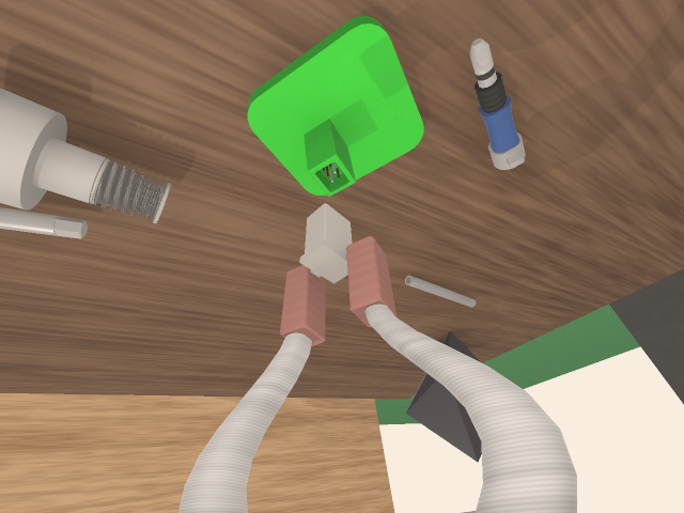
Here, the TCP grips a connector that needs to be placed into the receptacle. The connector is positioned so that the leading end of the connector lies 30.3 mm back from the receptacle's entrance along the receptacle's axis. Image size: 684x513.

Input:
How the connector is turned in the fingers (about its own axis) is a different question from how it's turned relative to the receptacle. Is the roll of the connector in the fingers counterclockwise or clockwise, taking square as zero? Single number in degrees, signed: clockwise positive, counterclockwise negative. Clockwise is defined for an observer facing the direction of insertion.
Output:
-14
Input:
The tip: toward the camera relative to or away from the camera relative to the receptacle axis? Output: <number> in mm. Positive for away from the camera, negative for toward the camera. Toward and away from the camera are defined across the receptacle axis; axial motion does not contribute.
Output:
-8
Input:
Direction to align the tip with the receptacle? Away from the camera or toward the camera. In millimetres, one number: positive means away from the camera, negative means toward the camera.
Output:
8
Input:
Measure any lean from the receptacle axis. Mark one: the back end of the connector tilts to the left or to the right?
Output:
left
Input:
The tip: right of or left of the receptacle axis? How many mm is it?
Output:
left, 4 mm
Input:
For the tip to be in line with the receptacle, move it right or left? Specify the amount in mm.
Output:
right, 4 mm
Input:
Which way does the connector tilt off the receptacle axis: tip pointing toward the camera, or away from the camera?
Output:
away
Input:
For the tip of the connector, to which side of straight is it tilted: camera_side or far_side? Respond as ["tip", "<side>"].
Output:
["tip", "far_side"]
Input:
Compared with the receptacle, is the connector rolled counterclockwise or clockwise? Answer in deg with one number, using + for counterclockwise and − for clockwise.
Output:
14
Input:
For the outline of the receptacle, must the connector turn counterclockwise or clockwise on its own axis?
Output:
clockwise
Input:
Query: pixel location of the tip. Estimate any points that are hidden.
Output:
(328, 220)
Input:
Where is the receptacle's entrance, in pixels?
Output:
(332, 177)
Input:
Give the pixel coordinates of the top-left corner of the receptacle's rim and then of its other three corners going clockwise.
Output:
(314, 172), (335, 160), (350, 182), (330, 192)
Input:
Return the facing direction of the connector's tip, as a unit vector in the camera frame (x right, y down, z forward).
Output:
[-0.03, -0.72, 0.69]
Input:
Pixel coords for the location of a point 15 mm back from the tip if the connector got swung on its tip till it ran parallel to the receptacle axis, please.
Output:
(334, 259)
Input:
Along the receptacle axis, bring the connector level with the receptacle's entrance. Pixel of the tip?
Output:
(320, 161)
